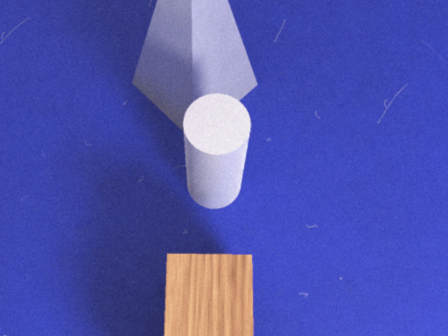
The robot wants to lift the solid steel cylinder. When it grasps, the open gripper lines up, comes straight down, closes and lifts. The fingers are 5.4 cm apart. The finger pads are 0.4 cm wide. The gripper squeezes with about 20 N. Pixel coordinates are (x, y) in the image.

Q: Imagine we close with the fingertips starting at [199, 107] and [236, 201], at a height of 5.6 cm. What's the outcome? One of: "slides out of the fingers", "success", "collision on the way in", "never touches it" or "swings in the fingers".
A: success
